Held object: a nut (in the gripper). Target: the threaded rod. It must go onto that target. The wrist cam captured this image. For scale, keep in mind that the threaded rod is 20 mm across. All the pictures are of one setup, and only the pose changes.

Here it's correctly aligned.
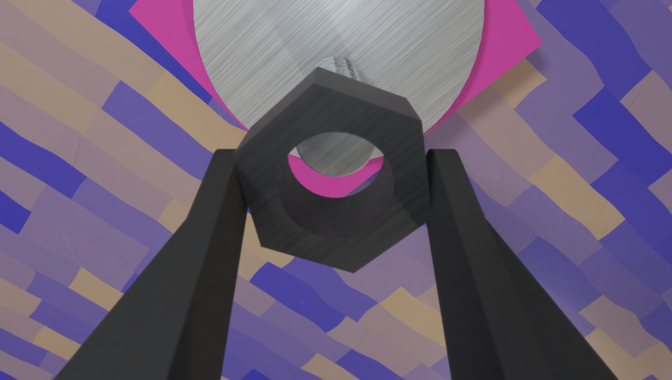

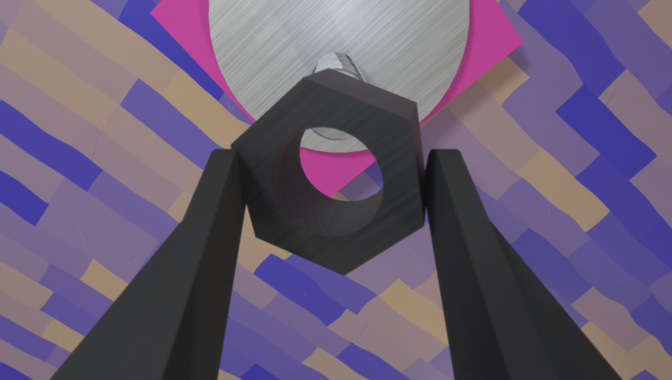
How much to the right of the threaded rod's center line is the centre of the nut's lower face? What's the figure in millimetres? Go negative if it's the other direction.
1.8
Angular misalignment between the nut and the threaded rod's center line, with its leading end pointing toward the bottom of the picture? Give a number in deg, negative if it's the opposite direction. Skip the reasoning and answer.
-0.3
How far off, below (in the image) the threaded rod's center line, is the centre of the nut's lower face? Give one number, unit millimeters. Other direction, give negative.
6.0
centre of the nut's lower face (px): (345, 156)
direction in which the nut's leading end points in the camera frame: [0.23, -0.36, 0.90]

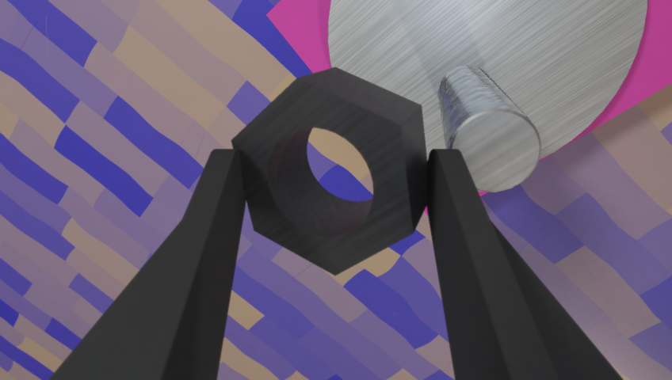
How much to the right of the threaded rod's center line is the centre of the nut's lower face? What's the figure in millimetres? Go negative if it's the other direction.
-30.2
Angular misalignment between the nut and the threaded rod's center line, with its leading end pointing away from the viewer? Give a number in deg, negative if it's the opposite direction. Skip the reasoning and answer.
2.2
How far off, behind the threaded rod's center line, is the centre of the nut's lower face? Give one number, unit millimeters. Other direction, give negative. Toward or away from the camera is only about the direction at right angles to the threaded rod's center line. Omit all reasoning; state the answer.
-3.1
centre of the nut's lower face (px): (350, 156)
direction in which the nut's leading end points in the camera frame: [0.37, -0.36, 0.86]
